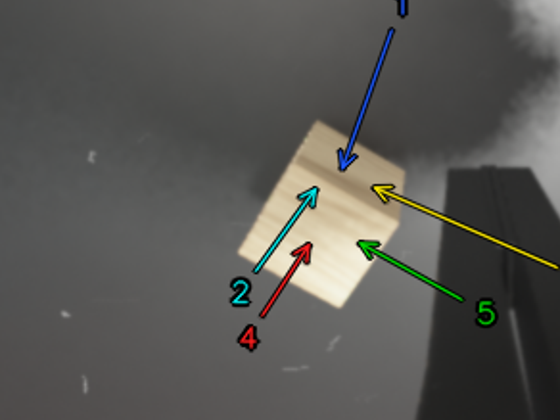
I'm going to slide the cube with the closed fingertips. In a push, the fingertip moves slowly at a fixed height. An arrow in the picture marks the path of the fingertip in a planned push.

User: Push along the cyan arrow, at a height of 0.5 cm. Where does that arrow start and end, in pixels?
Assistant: From (255, 271) to (315, 189)

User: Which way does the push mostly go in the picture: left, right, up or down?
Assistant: up

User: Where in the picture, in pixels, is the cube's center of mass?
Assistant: (327, 209)

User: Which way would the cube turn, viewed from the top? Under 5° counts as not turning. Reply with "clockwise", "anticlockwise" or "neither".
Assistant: clockwise
